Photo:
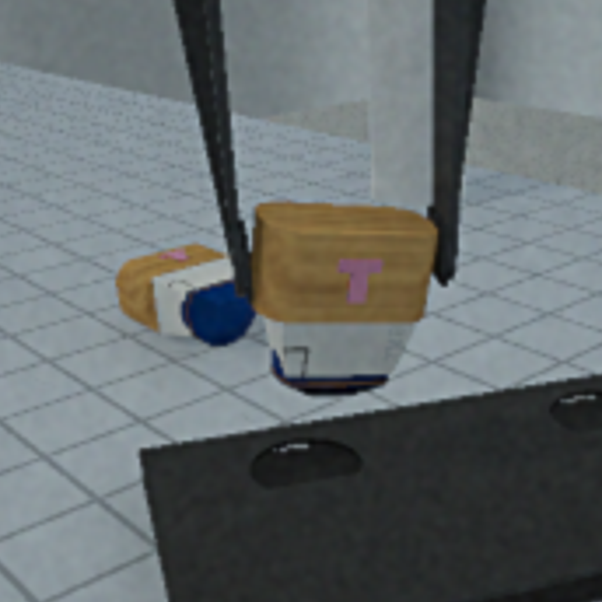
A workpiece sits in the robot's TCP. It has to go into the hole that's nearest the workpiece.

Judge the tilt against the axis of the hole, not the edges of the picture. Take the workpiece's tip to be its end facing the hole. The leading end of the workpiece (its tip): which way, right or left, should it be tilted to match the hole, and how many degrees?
Right, 9°
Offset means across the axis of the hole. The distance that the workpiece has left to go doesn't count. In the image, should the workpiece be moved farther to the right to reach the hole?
No
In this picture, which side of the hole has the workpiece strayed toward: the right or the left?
It has strayed toward the right.
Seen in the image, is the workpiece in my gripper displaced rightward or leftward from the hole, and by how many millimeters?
Rightward, 7 mm
